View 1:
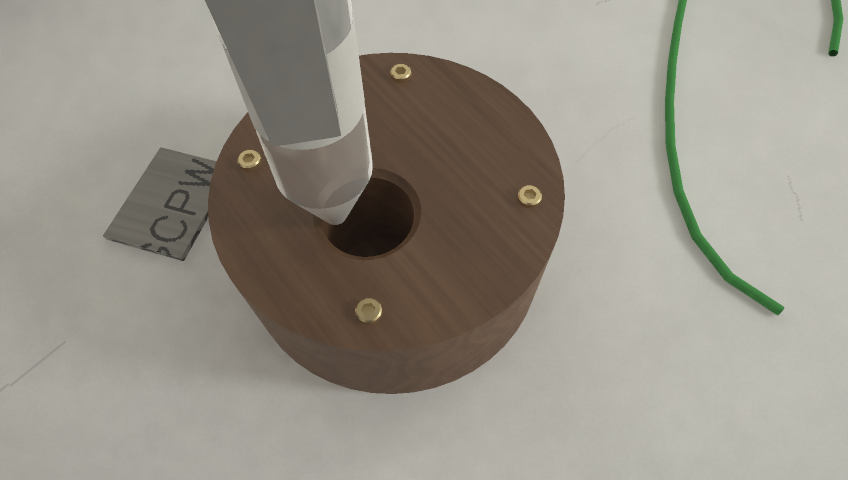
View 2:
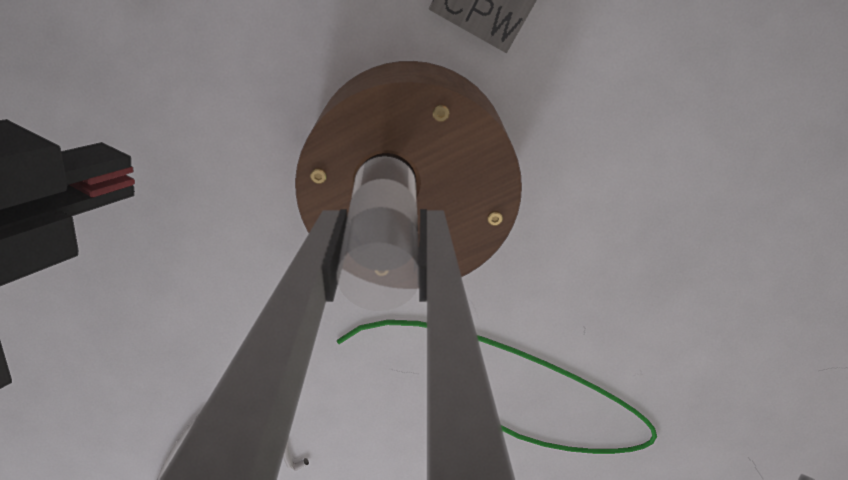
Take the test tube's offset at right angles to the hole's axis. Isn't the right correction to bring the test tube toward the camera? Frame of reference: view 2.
No
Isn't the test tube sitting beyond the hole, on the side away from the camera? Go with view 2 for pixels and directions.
No
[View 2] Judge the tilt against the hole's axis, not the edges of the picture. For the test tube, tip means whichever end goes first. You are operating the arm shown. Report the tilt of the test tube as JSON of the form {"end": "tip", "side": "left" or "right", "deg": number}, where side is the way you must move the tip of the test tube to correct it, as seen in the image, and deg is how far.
{"end": "tip", "side": "right", "deg": 2}
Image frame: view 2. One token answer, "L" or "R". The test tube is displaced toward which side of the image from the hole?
L
